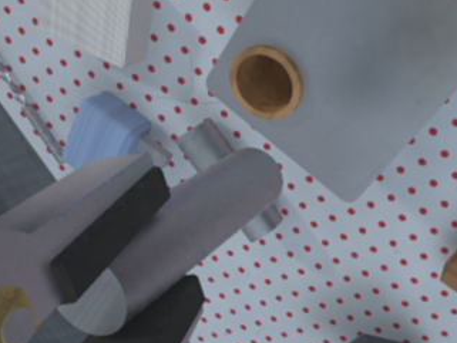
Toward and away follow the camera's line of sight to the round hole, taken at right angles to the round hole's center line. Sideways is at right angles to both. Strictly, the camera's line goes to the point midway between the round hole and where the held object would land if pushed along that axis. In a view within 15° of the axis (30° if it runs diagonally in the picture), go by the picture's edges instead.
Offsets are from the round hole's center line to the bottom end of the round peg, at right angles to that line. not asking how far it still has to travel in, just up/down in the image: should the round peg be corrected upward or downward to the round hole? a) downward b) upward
b
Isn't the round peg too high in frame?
No
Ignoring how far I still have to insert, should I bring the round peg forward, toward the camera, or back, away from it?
I should bring it back.
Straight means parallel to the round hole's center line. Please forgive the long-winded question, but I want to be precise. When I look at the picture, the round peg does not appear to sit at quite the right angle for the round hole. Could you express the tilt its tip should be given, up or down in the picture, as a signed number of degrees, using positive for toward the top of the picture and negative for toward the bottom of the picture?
+5°
